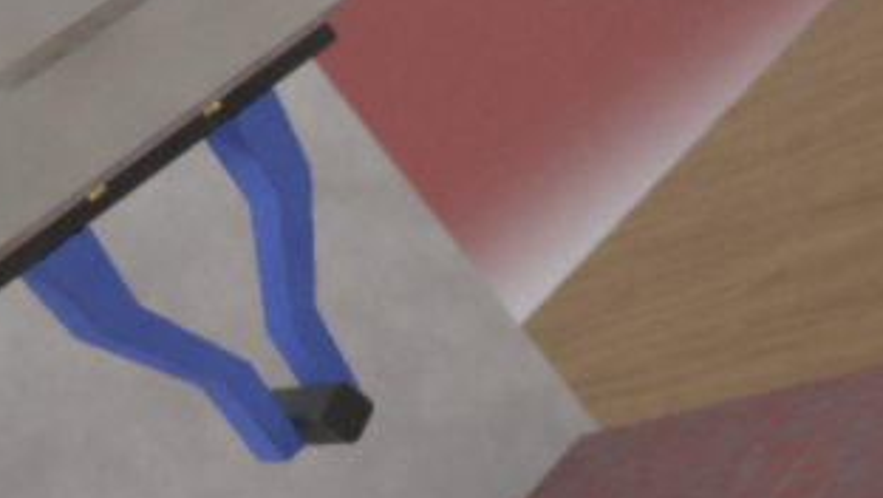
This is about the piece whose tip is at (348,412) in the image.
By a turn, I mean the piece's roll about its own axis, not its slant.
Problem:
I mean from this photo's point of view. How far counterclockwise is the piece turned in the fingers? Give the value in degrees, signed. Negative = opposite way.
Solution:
22
